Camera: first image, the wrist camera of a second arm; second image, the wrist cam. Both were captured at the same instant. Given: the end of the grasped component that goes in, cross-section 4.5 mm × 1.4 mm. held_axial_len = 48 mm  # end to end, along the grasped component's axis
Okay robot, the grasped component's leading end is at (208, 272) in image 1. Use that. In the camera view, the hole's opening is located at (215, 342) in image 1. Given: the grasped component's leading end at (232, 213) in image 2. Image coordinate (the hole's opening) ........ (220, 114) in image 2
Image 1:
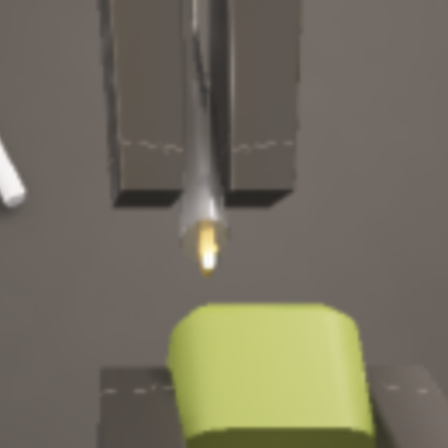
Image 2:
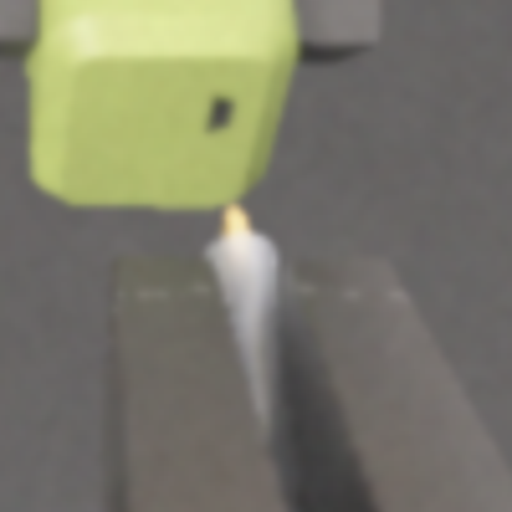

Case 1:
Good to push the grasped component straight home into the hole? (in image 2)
Yes. It's lined up and straight, so slide it straight in.

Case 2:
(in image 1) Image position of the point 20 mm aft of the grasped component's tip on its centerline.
(195, 140)

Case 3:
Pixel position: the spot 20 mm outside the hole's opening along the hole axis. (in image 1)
(201, 200)

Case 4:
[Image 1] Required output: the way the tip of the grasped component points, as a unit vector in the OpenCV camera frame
[0.02, 0.81, -0.59]

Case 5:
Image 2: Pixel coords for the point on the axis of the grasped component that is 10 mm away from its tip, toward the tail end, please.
(243, 326)

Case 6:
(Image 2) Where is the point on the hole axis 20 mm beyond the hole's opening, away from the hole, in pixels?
(243, 332)

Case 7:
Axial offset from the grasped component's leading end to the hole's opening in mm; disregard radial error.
9.5 mm

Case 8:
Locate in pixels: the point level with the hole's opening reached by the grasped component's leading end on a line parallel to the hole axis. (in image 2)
(221, 114)

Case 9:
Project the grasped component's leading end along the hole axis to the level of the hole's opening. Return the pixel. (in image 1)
(214, 342)
